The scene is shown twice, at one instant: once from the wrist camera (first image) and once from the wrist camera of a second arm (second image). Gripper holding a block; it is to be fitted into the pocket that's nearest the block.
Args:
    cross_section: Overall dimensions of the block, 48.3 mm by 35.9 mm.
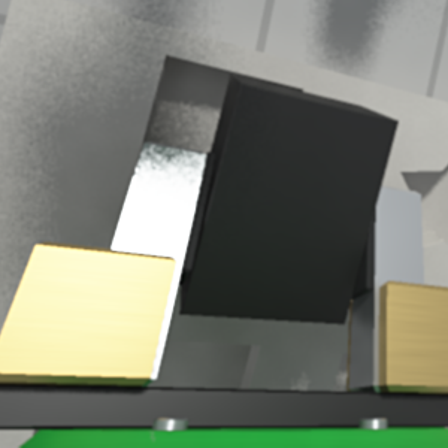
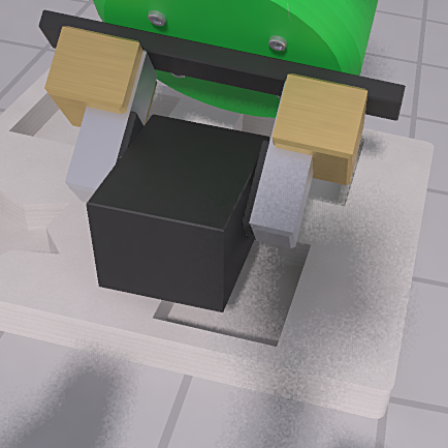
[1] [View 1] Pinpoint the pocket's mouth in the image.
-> [214, 160]
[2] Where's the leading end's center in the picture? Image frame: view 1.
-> [275, 177]
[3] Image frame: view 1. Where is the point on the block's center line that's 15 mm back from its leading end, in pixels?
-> [285, 194]
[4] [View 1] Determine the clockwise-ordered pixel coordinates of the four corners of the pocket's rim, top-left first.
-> [165, 54], [303, 89], [259, 257], [116, 239]
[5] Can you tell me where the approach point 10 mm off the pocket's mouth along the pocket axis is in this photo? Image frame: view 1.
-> [215, 169]
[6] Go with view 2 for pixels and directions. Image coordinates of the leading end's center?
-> [187, 249]
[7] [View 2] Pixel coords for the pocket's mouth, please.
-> [237, 278]
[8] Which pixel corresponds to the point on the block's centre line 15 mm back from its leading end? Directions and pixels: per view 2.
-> [186, 207]
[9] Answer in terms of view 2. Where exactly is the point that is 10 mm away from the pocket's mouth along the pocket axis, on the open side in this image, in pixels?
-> [238, 253]
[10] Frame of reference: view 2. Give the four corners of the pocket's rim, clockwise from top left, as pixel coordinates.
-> [203, 220], [311, 244], [276, 346], [152, 318]
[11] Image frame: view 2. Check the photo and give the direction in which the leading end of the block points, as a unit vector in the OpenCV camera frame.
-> [-0.09, 0.68, 0.73]
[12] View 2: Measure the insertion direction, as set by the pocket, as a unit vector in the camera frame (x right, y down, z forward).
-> [-0.12, 0.67, 0.73]
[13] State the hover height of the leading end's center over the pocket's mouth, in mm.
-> 7.2
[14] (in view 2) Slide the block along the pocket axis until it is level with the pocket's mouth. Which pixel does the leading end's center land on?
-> [188, 267]
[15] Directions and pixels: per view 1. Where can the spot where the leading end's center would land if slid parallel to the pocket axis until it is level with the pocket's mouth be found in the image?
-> [272, 171]
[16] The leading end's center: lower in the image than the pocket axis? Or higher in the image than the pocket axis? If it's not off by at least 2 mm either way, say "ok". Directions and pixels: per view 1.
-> lower
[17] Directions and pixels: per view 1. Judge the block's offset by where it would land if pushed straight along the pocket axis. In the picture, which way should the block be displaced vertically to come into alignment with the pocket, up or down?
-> Up
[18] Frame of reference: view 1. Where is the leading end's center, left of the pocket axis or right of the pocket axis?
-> right
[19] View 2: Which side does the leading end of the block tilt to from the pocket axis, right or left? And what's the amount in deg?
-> 1° right
